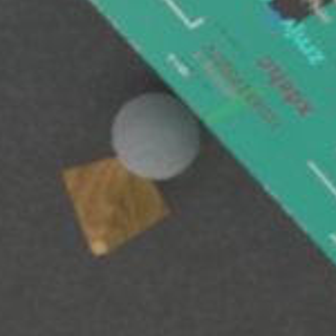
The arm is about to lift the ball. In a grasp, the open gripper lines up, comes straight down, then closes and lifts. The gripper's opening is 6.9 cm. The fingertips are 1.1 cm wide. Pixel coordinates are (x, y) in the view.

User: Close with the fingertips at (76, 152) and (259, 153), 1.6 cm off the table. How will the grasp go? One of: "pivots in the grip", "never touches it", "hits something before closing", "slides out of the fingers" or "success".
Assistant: success
